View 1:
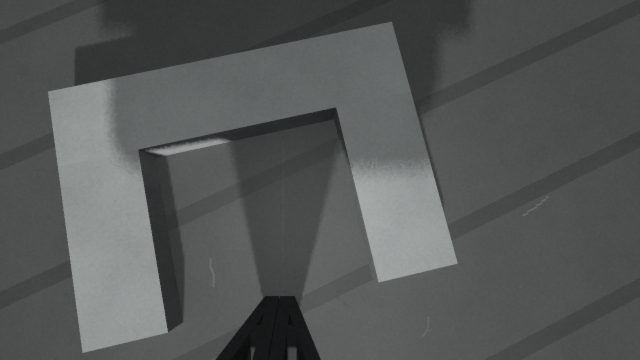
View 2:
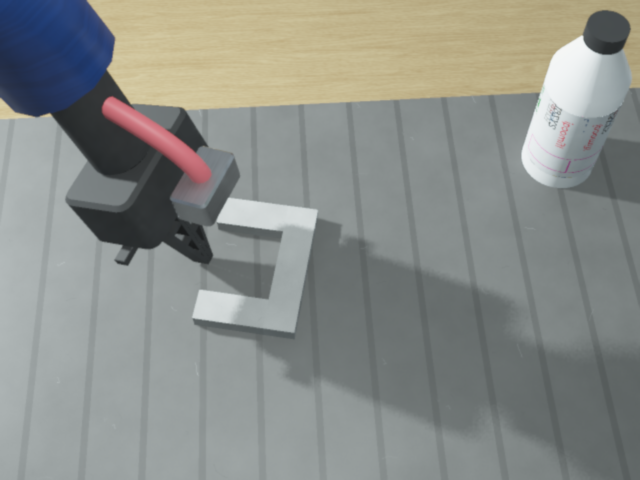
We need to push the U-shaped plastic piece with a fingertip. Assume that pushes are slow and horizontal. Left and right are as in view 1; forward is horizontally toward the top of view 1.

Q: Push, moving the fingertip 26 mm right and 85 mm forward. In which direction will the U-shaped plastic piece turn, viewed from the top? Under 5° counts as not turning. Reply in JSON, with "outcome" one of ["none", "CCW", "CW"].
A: {"outcome": "CCW"}
